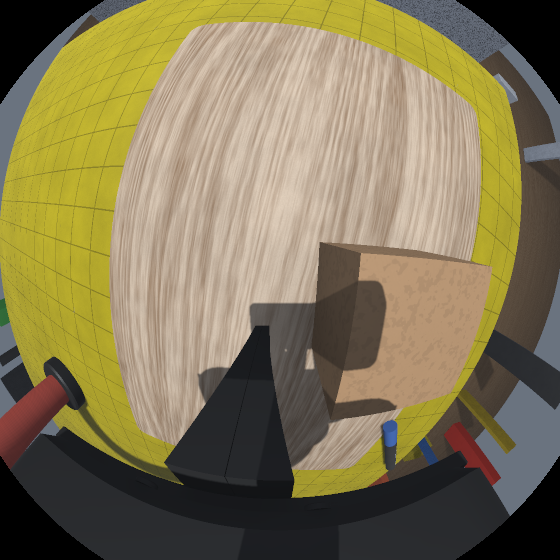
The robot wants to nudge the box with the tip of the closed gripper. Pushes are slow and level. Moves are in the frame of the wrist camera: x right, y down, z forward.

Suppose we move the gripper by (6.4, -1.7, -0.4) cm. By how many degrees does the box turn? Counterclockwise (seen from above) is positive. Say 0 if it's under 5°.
0
